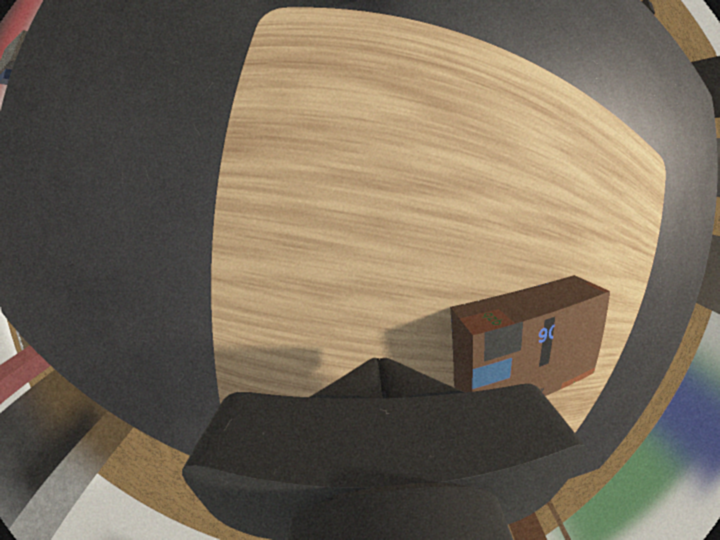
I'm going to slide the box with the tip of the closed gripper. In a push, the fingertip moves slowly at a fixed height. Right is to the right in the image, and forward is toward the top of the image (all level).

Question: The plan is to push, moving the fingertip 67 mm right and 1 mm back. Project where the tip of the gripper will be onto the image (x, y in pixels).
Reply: [497, 360]

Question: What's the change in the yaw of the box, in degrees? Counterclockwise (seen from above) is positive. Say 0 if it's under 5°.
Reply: 0

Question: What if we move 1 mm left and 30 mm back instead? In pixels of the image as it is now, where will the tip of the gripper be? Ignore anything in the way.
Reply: [375, 408]

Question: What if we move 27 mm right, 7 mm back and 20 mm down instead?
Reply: [421, 355]

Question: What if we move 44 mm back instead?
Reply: [376, 425]

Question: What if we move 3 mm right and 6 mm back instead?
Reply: [384, 375]

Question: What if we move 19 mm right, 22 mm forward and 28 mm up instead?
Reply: [434, 359]

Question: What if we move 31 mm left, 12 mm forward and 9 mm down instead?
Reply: [319, 338]

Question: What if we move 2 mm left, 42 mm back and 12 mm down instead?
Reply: [372, 409]
